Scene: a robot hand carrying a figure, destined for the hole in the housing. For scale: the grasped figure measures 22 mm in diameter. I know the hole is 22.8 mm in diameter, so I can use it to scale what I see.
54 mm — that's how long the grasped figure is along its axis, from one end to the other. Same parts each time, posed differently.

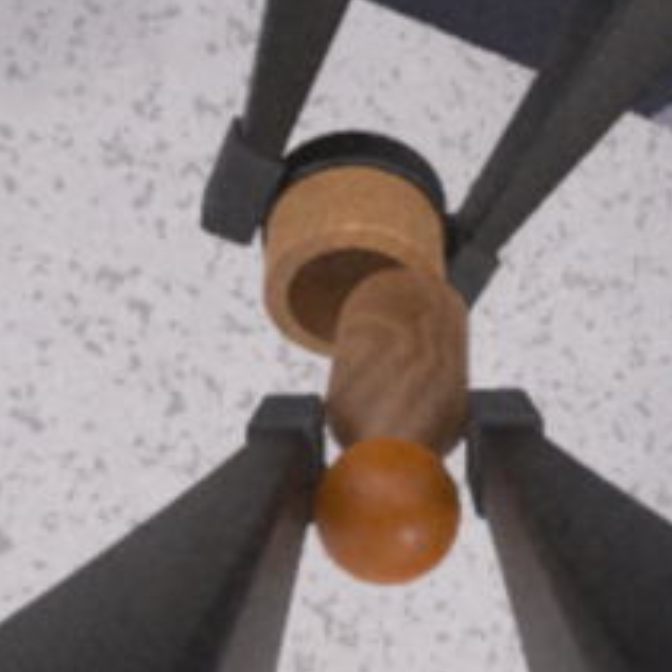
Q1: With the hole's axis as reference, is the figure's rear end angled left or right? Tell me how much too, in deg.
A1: 5° left
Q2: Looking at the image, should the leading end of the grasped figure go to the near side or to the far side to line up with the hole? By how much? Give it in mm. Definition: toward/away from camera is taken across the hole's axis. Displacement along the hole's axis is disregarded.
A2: 3.3 mm to the near side
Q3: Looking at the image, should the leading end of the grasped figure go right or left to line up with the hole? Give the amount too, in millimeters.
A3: 8.5 mm left
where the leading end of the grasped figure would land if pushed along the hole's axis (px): (404, 314)

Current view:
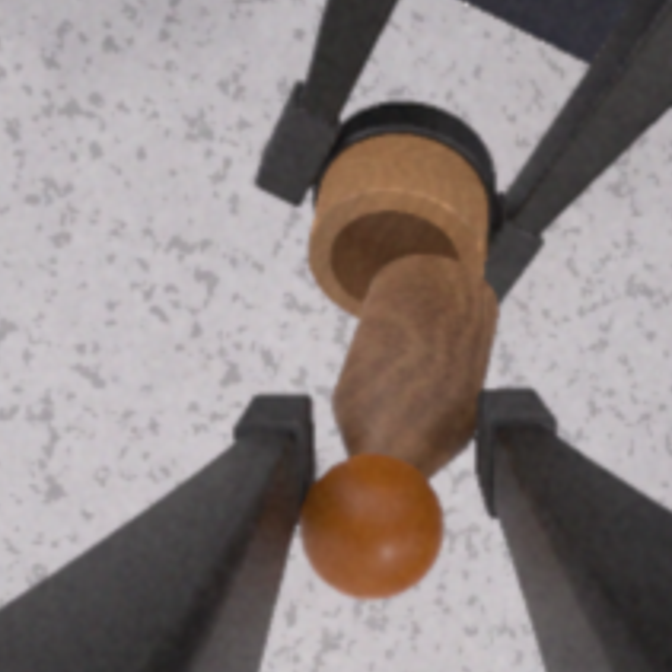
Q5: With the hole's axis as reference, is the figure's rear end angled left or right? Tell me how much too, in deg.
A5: 7° left
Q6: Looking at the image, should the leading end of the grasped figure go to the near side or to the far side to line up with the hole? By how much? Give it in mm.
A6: 1.1 mm to the far side
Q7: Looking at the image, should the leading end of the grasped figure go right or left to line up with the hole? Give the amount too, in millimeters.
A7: 7.4 mm left
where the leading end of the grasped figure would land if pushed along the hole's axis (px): (438, 265)

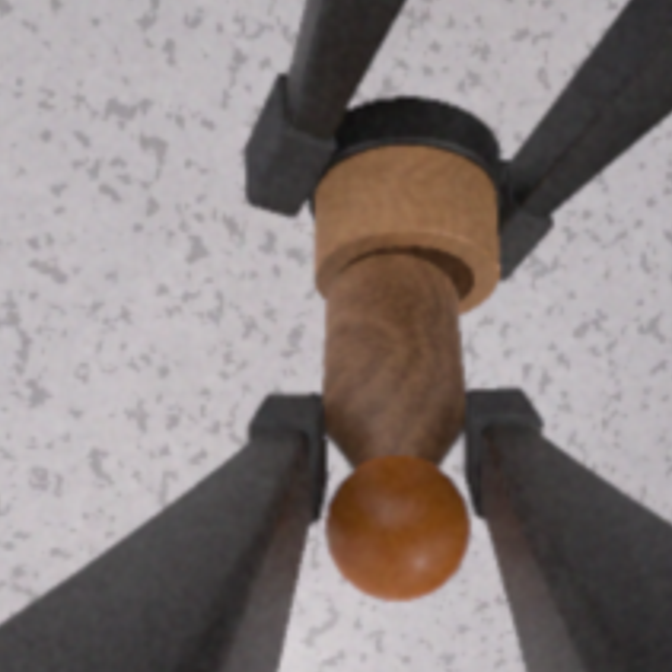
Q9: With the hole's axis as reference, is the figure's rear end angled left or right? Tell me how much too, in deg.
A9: 1° right
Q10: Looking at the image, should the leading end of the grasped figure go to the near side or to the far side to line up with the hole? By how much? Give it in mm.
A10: 1.0 mm to the near side
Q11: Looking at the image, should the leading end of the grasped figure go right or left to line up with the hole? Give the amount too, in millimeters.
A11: 2.4 mm right
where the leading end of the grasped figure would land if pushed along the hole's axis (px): (391, 286)

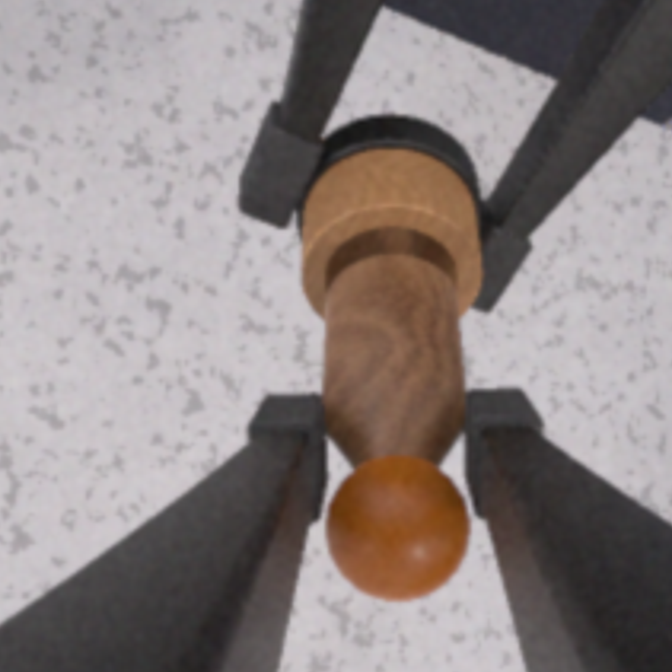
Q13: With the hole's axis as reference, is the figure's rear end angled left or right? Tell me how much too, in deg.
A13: 0°
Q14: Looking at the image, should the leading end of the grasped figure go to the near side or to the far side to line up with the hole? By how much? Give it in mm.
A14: 0.0 mm
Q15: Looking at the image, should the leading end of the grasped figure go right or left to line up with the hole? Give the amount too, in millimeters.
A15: 0.0 mm
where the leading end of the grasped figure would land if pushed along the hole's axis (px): (391, 281)

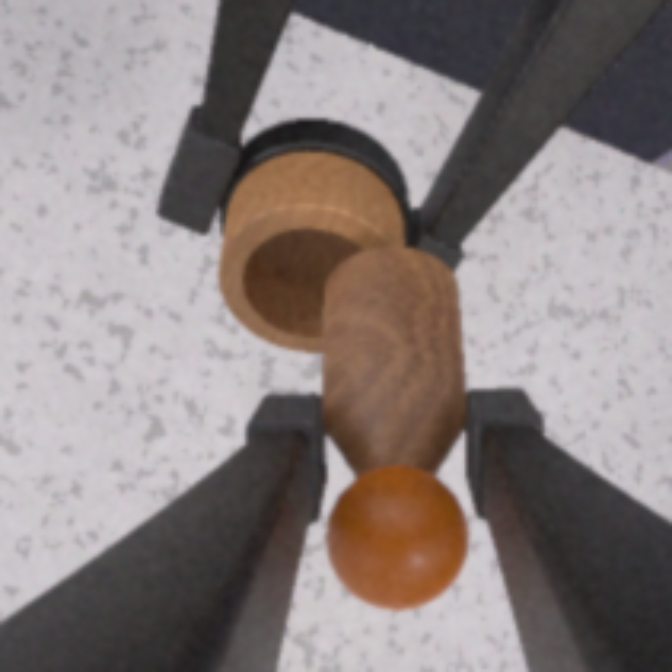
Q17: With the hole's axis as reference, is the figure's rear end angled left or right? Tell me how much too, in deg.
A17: 0°
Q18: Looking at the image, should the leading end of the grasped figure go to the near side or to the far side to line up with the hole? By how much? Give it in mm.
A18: 1.6 mm to the far side
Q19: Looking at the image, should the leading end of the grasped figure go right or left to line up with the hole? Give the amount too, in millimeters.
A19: 13.1 mm left
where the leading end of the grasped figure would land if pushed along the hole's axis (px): (391, 281)

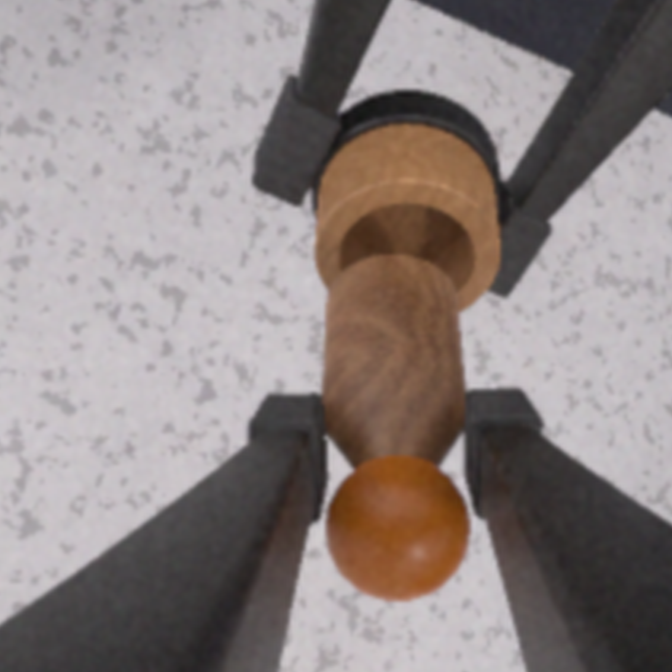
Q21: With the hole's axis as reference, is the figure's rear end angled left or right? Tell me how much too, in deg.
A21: 2° right
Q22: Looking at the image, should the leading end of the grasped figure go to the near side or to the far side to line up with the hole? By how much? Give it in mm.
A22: 4.5 mm to the near side
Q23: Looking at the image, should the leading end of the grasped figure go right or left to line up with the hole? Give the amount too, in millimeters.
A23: 2.5 mm right
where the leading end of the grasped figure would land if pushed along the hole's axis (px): (392, 281)

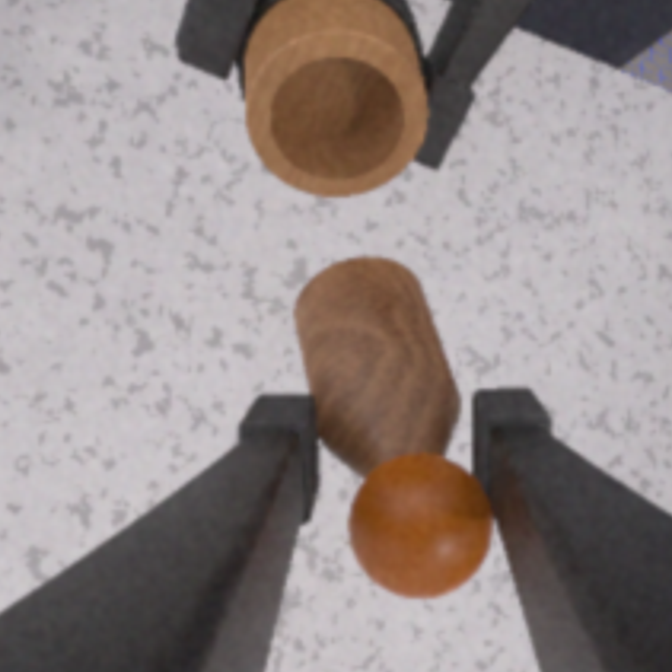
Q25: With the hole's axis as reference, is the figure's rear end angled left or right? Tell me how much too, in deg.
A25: 6° right
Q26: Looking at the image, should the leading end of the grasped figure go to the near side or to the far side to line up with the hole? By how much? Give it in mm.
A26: 16.8 mm to the near side
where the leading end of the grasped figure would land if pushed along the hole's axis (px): (346, 204)

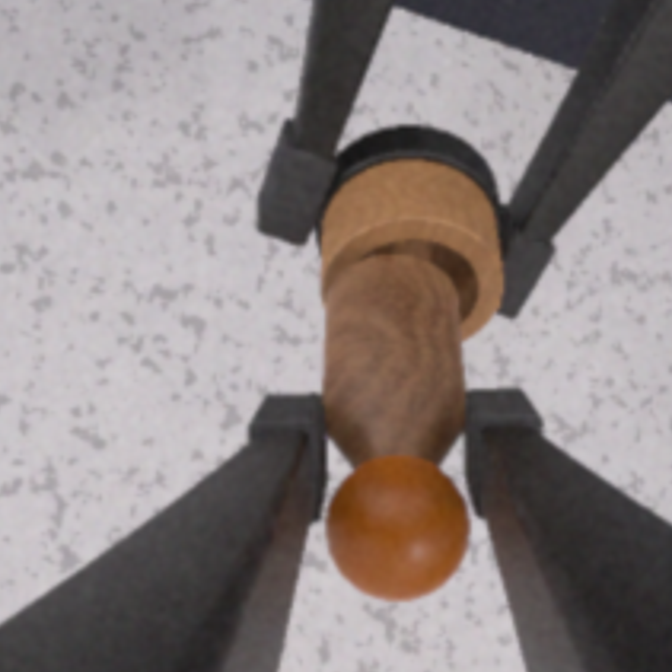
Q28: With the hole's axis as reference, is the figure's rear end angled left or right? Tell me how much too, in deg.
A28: 0°
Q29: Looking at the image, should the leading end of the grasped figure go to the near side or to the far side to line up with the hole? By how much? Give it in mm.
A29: 0.5 mm to the far side
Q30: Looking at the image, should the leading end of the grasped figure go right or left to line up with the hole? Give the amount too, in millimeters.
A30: 3.4 mm right
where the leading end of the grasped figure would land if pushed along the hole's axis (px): (391, 292)
